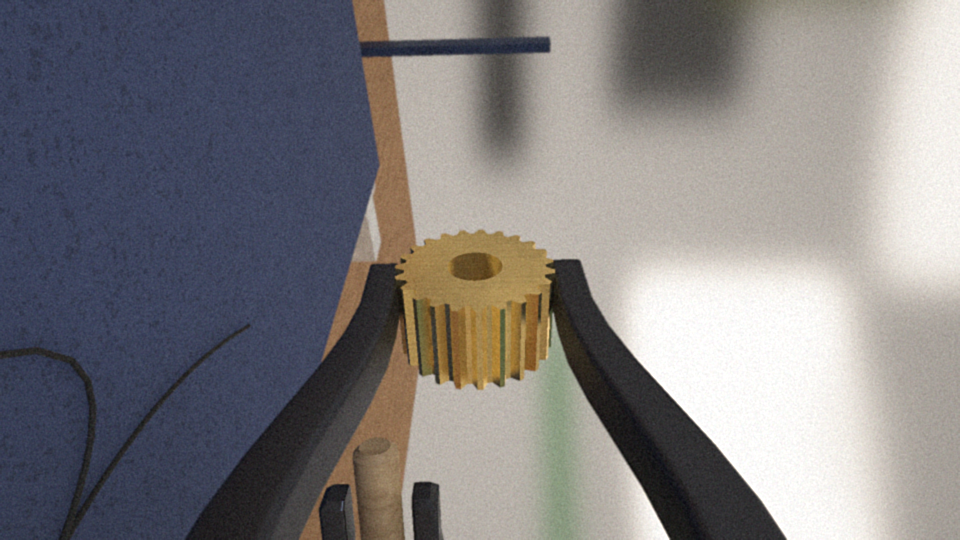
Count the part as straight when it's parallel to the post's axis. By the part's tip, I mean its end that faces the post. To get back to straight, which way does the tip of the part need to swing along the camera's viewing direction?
Toward the camera
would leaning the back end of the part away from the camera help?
yes
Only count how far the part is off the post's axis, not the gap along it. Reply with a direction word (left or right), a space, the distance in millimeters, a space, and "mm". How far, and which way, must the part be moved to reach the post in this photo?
left 28.7 mm
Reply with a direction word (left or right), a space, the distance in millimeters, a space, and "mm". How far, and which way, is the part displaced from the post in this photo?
right 28.7 mm
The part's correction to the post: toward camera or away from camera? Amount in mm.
Away from camera, 6.3 mm.
